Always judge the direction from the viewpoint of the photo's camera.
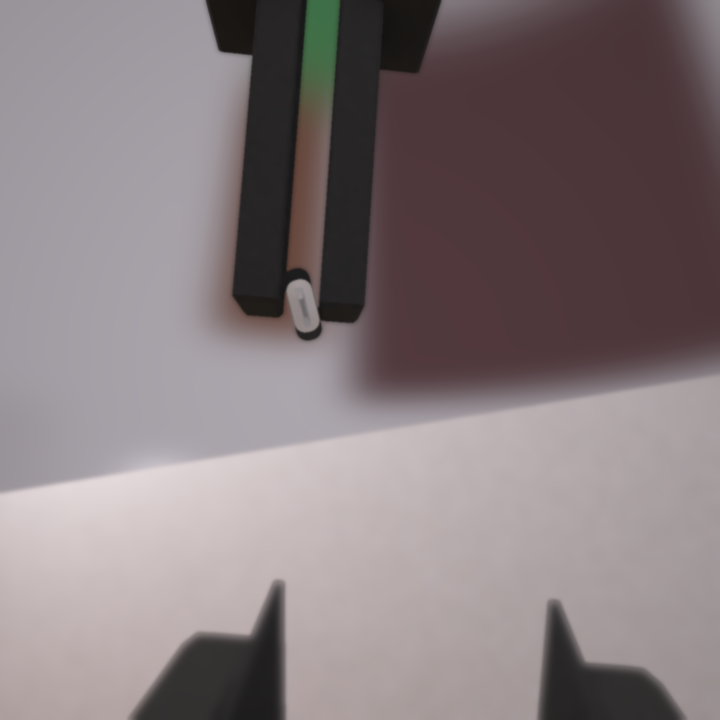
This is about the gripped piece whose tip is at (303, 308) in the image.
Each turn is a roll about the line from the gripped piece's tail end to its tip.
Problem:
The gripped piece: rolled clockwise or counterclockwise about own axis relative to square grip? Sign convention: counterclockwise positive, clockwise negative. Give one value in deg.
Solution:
+18
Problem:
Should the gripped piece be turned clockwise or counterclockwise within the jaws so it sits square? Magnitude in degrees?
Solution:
clockwise, 18°
